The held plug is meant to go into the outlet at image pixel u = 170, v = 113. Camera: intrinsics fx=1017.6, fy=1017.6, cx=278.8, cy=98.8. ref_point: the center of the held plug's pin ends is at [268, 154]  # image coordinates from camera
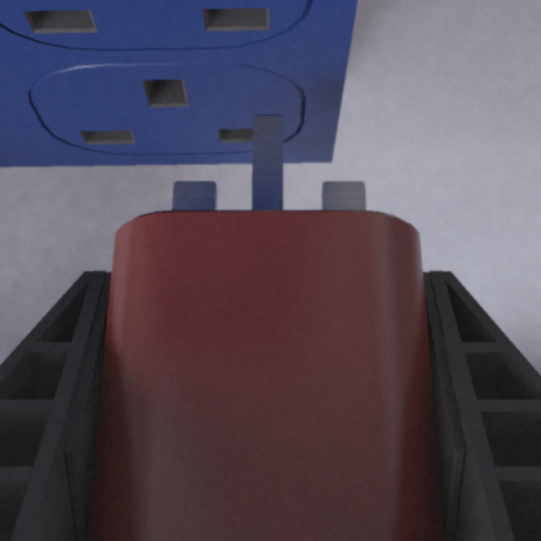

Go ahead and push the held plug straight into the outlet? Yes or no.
No. Tilt the held plug's rear end 9° to the far side, pivoting on its tip. Shift the held plug 1.44 cm left and 0.88 cm to the far side. Then slide it straight in.
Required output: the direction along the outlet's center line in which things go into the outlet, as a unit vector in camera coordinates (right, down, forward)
[-0.02, -0.92, 0.40]
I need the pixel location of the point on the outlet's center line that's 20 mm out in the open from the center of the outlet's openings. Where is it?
[167, 241]
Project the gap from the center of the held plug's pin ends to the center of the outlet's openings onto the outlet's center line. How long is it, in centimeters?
0.99 cm
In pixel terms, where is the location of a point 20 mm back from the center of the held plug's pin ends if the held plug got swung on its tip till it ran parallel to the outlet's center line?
[270, 294]
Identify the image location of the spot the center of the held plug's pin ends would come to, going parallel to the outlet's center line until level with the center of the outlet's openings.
[268, 91]
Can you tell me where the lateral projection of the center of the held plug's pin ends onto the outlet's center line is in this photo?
[169, 175]
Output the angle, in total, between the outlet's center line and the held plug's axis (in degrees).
9°
